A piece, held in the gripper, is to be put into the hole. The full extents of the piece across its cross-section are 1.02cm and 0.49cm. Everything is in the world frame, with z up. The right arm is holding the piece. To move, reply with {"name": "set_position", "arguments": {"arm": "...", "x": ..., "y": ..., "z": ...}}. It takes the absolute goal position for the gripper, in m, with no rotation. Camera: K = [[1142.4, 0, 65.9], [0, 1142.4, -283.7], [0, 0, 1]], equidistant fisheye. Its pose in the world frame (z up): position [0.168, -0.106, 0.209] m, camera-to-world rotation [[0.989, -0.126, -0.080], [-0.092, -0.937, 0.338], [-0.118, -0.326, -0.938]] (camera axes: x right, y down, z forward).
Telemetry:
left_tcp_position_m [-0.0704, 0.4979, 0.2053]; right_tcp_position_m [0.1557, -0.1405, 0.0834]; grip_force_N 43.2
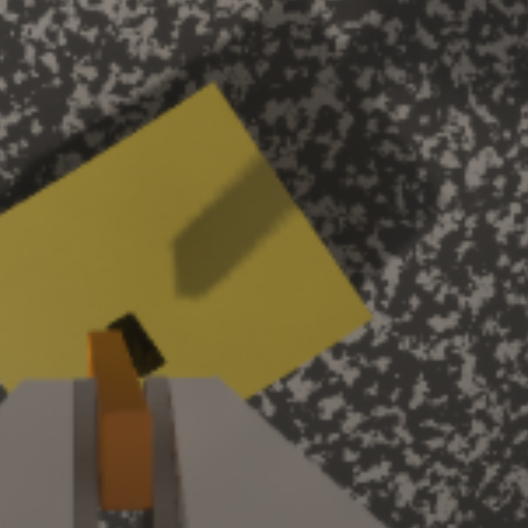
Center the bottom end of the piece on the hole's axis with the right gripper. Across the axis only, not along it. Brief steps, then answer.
Now at [0.1557, -0.1405, 0.0834]
Move by [0.0034, -0.0012, 0.0000]
x: 0.1557 + 0.0034 = 0.1591
y: -0.1405 - 0.0012 = -0.1417
z: 0.0834 + 0.0000 = 0.0834
Answer: {"name": "set_position", "arguments": {"arm": "right", "x": 0.1591, "y": -0.1417, "z": 0.0834}}

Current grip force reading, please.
43.2 N

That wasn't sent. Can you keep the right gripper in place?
{"name": "set_position", "arguments": {"arm": "right", "x": 0.1557, "y": -0.1405, "z": 0.0834}}
